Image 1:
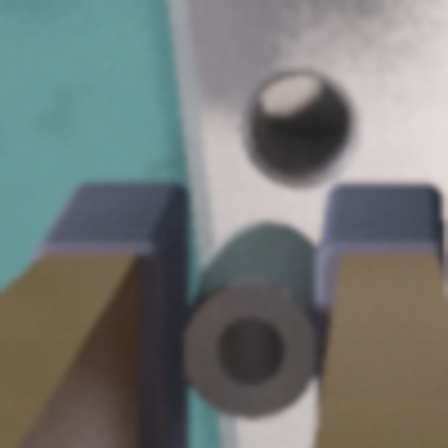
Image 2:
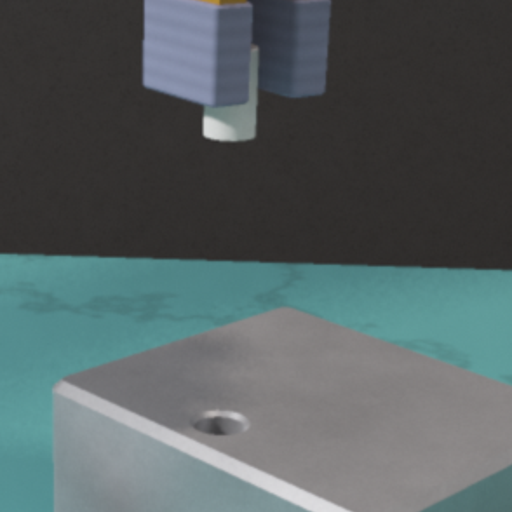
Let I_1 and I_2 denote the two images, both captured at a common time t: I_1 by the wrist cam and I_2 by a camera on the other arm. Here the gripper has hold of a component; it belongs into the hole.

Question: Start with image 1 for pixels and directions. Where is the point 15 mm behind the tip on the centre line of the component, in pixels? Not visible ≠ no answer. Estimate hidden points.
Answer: (250, 350)
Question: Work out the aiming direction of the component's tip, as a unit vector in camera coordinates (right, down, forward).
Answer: [0.00, 0.00, 1.00]
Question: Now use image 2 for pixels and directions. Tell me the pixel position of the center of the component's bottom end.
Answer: (229, 134)
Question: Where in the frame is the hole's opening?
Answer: (219, 422)
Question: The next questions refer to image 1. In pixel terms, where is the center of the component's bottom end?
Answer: (265, 284)
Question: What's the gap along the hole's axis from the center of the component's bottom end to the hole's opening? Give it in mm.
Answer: 54.8 mm
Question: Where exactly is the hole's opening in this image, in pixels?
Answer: (300, 129)
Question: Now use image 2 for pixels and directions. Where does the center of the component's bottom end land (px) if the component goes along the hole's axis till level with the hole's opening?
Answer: (218, 421)
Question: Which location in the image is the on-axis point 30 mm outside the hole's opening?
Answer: (225, 271)
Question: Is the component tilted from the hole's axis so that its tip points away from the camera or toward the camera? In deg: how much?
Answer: 0 degrees
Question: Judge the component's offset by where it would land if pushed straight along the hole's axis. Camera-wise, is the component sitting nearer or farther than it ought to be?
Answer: farther
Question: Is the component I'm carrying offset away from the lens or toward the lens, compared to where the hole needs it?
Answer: It's offset away from the lens.
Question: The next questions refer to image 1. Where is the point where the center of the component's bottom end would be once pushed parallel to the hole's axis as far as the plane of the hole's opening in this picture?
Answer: (302, 121)
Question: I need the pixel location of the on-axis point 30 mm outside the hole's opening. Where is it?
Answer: (283, 207)
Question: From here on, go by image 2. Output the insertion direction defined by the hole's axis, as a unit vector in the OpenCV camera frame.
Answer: [-0.04, 0.91, 0.41]
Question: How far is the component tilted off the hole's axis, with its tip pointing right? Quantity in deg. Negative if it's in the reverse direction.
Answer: 0
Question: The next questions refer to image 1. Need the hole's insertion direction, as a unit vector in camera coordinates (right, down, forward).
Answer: [0.00, 0.00, 1.00]
